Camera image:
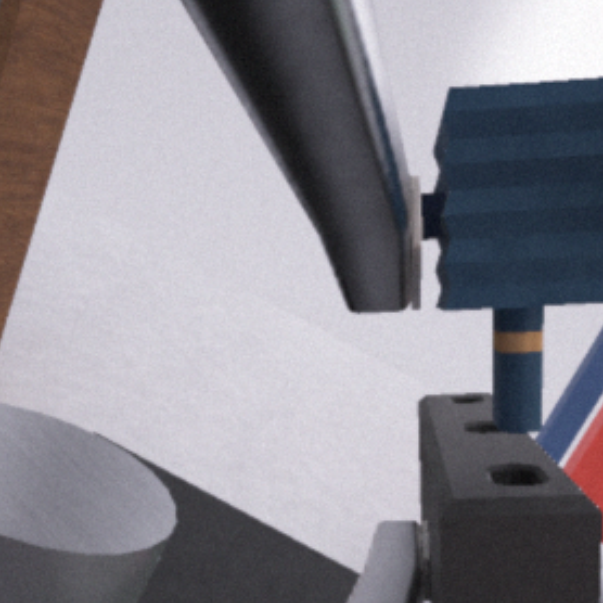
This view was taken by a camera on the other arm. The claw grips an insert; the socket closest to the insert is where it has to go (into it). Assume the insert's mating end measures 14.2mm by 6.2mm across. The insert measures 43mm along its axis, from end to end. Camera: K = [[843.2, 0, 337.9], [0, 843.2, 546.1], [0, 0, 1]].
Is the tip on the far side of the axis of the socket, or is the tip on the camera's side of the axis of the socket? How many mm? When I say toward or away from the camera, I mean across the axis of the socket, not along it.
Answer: 0.0 mm

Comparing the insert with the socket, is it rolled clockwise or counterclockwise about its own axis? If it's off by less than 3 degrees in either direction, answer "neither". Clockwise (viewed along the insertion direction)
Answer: neither

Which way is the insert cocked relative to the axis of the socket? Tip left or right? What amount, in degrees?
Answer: 0.0 degrees

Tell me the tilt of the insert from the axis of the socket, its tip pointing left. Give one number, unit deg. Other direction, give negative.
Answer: 0.0
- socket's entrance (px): (516, 474)
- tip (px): (516, 426)
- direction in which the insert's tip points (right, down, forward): [0.05, 0.96, 0.28]
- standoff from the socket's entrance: 7.3 mm
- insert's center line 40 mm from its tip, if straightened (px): (518, 133)
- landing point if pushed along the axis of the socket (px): (516, 474)
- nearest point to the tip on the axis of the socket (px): (516, 426)
